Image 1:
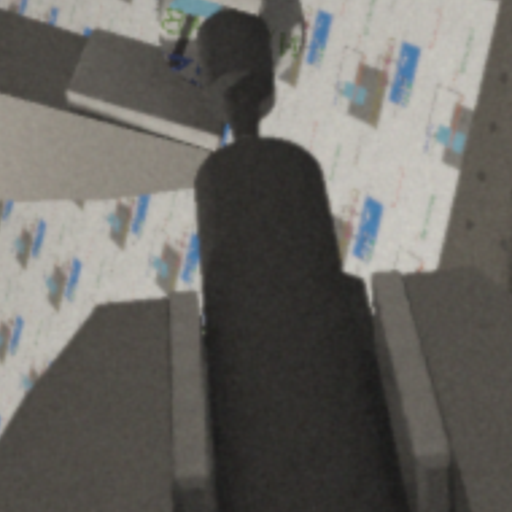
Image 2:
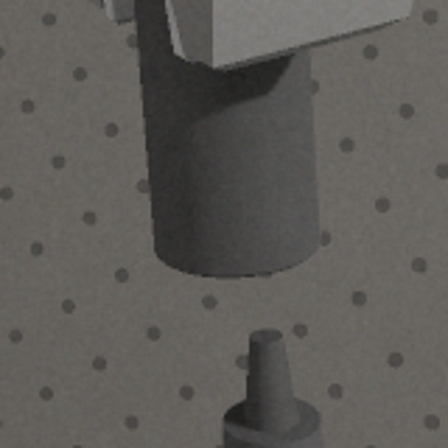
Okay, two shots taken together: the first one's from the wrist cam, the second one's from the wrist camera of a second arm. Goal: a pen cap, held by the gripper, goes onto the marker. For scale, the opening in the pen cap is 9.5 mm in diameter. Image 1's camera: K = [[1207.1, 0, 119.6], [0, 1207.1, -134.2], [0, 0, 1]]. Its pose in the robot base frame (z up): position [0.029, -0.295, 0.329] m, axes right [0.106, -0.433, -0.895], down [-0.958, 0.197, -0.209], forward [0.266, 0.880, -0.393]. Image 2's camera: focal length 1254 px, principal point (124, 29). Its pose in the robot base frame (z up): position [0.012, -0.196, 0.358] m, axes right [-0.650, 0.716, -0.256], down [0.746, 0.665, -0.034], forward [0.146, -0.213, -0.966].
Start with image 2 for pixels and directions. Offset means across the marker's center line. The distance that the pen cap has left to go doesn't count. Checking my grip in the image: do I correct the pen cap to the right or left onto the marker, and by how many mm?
Right, 1.6 mm

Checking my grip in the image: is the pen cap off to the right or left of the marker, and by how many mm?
Left, 1.6 mm
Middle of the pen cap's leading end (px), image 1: (258, 183)
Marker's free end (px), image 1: (246, 144)
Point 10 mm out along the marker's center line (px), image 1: (257, 222)
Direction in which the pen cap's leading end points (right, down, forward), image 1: [0.00, -0.49, 0.87]
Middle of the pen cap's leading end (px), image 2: (237, 247)
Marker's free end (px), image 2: (266, 335)
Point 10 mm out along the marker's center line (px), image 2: (257, 204)
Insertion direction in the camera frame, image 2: [0.08, 0.98, 0.19]
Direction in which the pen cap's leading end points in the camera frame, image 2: [0.08, 0.98, 0.19]
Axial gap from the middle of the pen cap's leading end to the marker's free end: 6.9 mm
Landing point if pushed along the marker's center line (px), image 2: (243, 336)
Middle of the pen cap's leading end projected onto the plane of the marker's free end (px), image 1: (251, 131)
